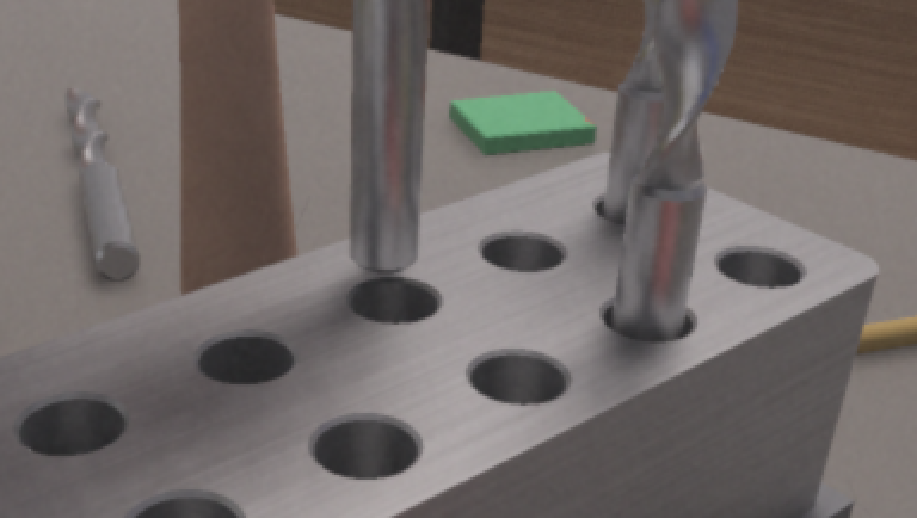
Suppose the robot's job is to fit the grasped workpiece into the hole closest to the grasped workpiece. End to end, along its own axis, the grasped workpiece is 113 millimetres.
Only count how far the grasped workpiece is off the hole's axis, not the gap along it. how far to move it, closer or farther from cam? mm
closer, 6 mm
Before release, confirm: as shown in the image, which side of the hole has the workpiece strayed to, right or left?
Left
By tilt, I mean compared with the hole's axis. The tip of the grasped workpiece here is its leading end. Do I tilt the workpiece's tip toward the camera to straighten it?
No.
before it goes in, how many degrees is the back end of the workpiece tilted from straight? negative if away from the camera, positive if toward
-3°
